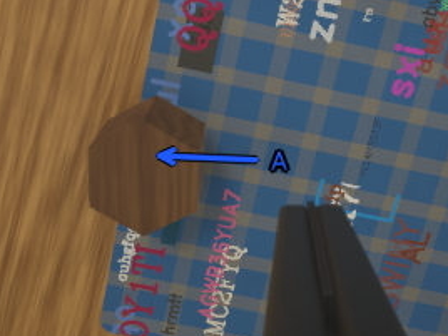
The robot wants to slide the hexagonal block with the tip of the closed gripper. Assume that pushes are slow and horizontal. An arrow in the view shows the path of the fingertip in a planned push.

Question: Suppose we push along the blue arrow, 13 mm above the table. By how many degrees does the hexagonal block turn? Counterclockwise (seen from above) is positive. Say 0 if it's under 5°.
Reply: 0
